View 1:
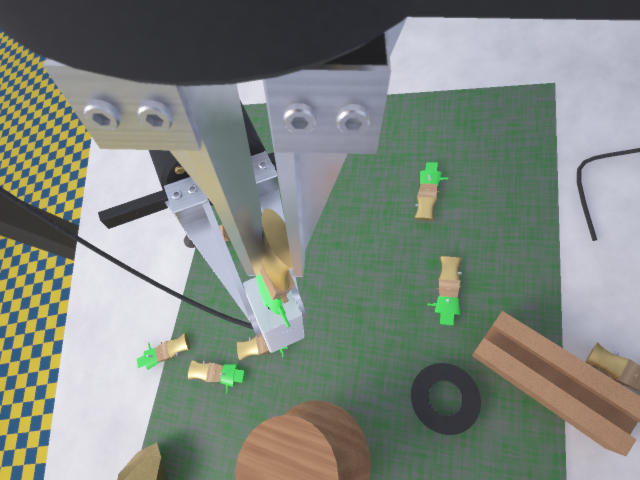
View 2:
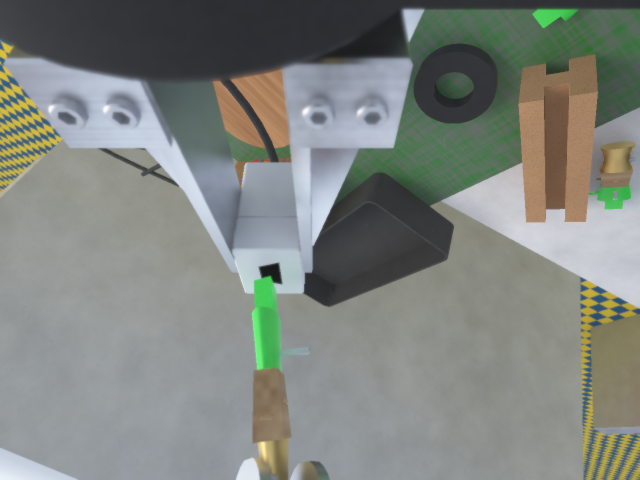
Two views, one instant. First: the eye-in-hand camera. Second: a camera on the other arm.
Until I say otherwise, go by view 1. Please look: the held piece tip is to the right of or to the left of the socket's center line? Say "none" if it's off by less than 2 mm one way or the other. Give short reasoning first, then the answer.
Tip at (267, 296), socket at (271, 298)
Gap along the axis ≈ 3.3 mm
Pushed straight in, it lands at (268, 299)
Its miss has a component of 3.4 px to the left
Scale that way ≈ 2.25 px/mm
Offset = 3.4 / 2.25 = 1.5 mm
Final answer: none
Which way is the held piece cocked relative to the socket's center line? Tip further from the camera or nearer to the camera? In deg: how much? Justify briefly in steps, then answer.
Tip at (267, 296)
50 mm back along its center line: (276, 255)
If it were straight, that would be at (250, 240)
The difference has a component of 19.7 px nearer to the camera
At about 2.61 px/mm, that's 19.7 / 2.61 = 7.5 mm
Its back end leans asin(7.5 / 50) = 9° that way, so its tip points further from the camera
Final answer: Further, 9 degrees
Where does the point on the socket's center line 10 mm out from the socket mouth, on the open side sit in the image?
(269, 289)
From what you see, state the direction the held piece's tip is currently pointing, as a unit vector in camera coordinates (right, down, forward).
[-0.17, 0.40, 0.90]
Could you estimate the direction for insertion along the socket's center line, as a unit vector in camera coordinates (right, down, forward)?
[0.00, 0.50, 0.86]
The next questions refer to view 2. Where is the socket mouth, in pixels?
(270, 274)
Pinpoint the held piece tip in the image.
(264, 283)
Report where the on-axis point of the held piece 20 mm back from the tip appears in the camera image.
(268, 352)
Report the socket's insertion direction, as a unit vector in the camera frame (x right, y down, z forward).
[0.00, -0.82, 0.58]
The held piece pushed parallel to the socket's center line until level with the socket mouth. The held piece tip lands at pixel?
(265, 273)
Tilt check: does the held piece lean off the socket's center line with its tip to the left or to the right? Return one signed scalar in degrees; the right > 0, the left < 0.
-8
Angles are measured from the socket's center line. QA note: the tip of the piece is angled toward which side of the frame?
Left
